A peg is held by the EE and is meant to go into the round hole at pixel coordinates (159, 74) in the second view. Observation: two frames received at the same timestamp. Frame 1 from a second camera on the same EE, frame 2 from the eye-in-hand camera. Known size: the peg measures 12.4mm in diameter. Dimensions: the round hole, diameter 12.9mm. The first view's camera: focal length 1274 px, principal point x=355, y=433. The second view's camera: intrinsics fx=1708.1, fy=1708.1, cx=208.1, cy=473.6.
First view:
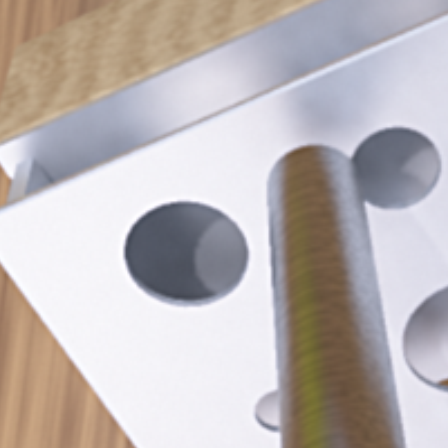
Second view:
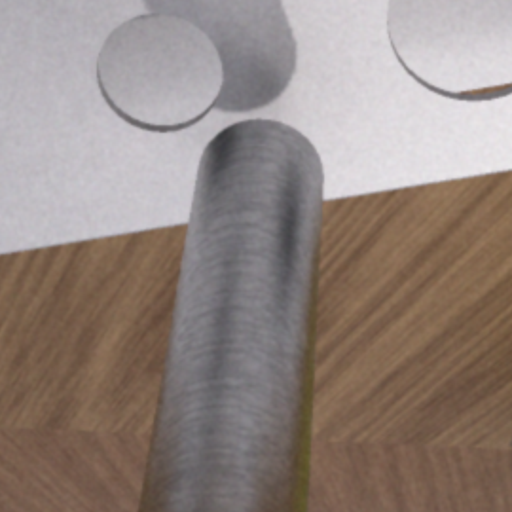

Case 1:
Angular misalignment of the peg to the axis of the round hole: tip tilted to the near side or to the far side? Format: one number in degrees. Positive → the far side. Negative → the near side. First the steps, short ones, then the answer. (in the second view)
If it were straight, the peg would be seen about 27° from end-on
It's seen about 28° from end-on
Its tail end leans 28 - 27 = 1° to the far side, so its tip points to the near side
Final answer: -1
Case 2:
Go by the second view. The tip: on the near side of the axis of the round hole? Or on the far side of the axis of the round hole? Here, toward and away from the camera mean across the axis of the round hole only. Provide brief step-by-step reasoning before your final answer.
The second view: tip at x=260, y=177, round hole at x=159, y=74
The first view: tip at x=314, y=187, round hole at x=395, y=169
Let g be the gap along the axis, d the offset away from the second view's camera, and s the offset to the right in the second view
s ≈ 11.7 mm
In the second view it looks 7.2 mm out along the axis: 0.42 g + 0.91 d - 0.07 s = 7.2
In the first view it looks 0.0 mm out along the axis: 0.49 g - 0.86 d - 0.16 s = 0.0
Solving: g = 10.7 mm, d = 3.9 mm
Final answer: far side
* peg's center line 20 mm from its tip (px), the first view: x=323, y=272
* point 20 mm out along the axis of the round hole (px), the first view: x=411, y=246
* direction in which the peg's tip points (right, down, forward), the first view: [-0.08, -0.65, 0.76]
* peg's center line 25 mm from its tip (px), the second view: x=245, y=311
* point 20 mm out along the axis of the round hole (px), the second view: x=138, y=164
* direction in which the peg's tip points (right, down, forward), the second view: [0.08, -0.60, 0.79]
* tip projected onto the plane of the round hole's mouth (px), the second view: x=265, y=129
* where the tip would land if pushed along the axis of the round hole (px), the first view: x=309, y=148
